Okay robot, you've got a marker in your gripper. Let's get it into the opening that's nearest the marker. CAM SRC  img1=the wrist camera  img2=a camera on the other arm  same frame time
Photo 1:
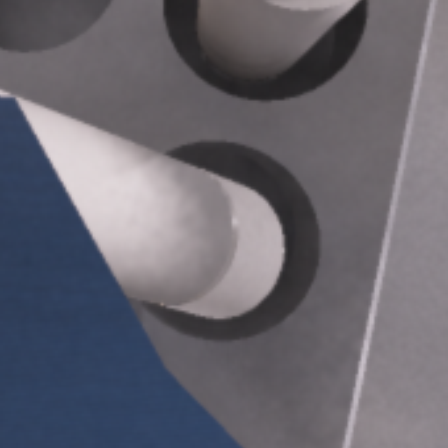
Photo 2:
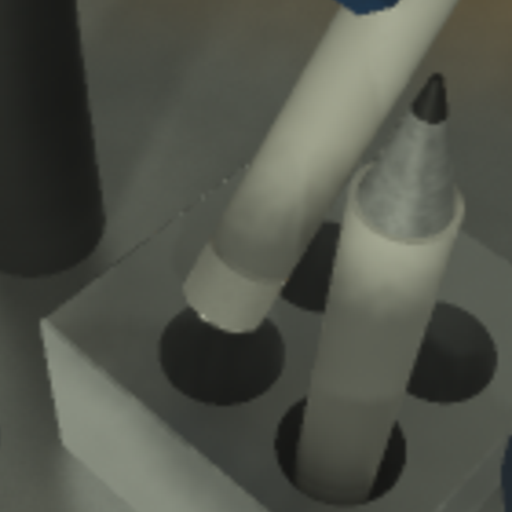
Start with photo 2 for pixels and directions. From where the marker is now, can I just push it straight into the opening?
Not yet. Swing the marker's rear end 22.9° left and 21.7° to the near side, pivoting on its leading end. Then push it straight in.
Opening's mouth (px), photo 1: (216, 240)
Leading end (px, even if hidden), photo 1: (225, 251)
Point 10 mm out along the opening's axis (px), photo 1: (219, 244)
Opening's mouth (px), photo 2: (222, 351)
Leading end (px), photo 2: (219, 308)
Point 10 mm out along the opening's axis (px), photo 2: (224, 310)
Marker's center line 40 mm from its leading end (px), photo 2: (362, 64)
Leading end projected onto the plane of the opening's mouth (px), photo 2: (216, 351)
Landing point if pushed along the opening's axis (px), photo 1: (221, 246)
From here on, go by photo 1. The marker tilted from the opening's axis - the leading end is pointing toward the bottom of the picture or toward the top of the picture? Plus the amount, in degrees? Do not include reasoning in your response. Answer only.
Down, 10.8°
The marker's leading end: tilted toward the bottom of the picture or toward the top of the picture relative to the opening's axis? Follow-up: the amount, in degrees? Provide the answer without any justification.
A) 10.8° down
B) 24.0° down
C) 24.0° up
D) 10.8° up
A
